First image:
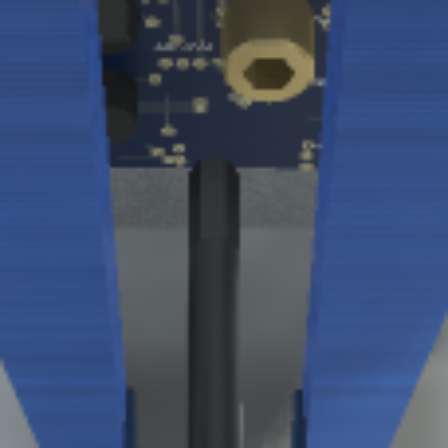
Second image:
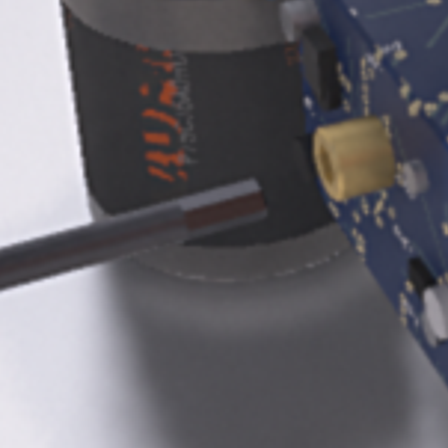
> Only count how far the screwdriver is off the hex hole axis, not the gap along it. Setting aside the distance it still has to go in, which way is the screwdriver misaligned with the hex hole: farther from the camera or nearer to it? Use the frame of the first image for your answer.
Farther

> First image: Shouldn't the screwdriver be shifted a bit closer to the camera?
Yes

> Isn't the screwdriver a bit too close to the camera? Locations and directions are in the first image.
No

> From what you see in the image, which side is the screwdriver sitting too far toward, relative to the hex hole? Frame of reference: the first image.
The left

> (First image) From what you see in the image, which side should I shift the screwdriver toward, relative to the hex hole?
The right

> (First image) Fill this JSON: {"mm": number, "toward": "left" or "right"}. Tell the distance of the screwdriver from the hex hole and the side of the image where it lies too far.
{"mm": 5.5, "toward": "left"}
